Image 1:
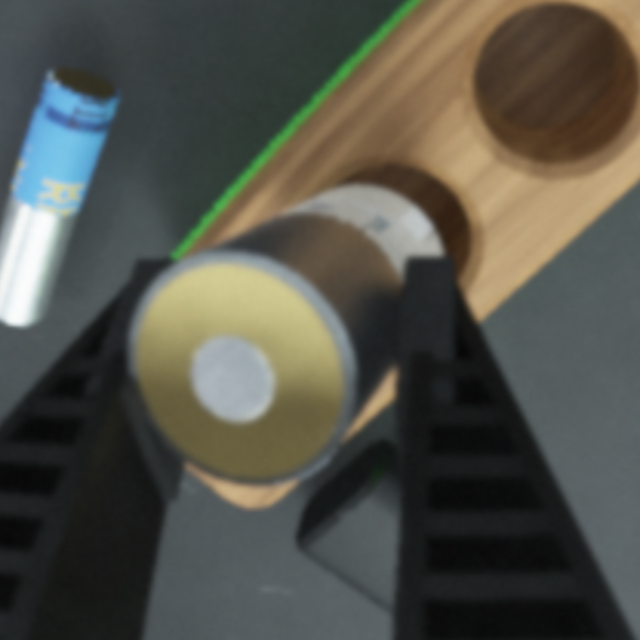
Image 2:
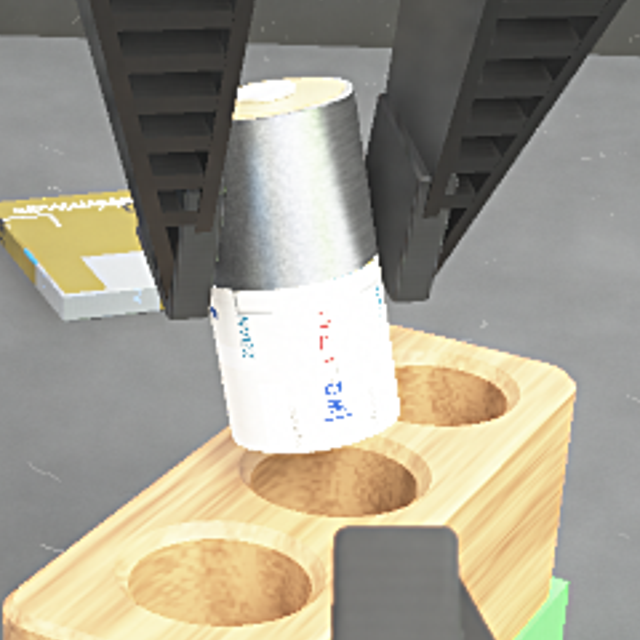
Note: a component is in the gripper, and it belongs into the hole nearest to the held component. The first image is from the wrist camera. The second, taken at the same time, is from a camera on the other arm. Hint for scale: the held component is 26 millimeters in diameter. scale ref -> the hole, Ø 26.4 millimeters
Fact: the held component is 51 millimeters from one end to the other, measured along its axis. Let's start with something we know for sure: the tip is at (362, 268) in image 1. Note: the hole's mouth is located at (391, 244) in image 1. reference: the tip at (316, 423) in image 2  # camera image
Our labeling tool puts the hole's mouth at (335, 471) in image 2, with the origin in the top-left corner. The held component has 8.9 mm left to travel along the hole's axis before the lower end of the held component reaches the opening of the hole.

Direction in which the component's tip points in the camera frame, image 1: [0.15, -0.27, 0.95]
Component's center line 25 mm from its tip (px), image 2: (291, 265)

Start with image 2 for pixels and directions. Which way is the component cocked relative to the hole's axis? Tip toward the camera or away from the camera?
Toward

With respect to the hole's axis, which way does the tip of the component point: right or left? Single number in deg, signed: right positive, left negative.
12

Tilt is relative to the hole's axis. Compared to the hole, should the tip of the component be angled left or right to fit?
Left.

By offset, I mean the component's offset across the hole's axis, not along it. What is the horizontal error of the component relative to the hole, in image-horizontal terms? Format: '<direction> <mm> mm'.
left 3.4 mm

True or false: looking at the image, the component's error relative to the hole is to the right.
False
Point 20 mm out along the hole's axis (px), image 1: (380, 294)
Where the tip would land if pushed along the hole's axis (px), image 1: (368, 247)
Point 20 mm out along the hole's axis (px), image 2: (342, 353)
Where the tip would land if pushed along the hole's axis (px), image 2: (313, 475)
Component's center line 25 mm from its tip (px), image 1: (311, 311)

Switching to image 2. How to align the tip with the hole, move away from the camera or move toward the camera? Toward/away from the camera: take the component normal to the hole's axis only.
Away

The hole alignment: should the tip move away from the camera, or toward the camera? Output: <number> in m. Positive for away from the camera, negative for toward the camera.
0.0018
